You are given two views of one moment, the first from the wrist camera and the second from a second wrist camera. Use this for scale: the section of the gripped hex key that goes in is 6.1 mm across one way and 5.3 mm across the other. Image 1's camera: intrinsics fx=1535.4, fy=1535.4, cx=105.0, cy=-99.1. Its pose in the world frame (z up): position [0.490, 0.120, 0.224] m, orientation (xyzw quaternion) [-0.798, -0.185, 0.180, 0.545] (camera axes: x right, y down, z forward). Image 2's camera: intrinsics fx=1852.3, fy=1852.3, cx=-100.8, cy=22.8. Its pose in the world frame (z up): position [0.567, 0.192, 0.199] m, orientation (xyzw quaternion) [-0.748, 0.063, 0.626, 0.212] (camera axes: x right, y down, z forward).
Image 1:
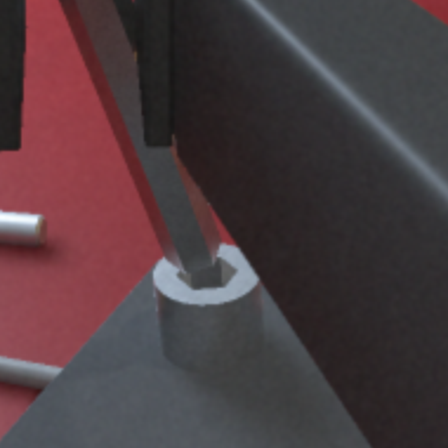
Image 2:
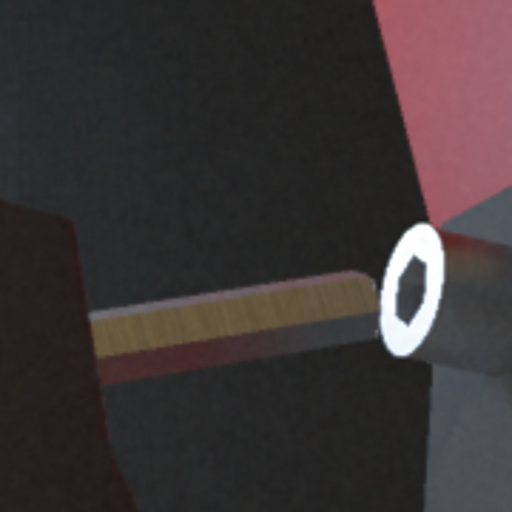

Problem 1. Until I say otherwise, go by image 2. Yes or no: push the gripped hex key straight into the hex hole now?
No. Swing the gripped hex key's back end 20.5 deg toward the top of the picture and 5.9 deg further from the camera, pivoting on its leading end. Turn it 7.7 deg clockwise, as seen from its back end. Shift the gripped hex key 2.0 mm toward the top of the picture and 0.5 mm further from the camera. Then slide it straight in.

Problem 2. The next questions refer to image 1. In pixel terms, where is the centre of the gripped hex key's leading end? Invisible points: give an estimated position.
[194, 252]

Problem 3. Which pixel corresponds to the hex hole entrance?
[206, 272]

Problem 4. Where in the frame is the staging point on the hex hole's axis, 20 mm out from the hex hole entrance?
[194, 103]

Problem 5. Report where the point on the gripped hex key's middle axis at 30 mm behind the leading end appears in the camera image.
[115, 50]

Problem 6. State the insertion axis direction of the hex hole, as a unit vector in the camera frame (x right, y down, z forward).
[0.09, 0.94, 0.34]

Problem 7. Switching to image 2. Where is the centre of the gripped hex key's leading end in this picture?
[367, 303]

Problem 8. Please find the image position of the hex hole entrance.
[410, 289]

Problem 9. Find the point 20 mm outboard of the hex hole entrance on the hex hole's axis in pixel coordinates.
[189, 237]

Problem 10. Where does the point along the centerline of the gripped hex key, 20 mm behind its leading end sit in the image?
[146, 340]

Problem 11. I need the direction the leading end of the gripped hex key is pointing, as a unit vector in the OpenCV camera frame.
[0.96, -0.11, 0.24]

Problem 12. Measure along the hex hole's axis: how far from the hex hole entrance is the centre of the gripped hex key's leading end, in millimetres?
3.7 mm

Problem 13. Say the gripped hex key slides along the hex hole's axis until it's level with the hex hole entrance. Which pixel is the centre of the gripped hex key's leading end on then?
[408, 313]

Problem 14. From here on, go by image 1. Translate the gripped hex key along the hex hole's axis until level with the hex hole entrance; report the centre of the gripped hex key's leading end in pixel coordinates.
[197, 283]

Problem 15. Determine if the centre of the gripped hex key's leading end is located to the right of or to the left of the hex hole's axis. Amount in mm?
left, 1.1 mm

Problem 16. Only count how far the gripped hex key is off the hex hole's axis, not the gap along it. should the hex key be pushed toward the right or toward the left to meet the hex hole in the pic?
toward the right
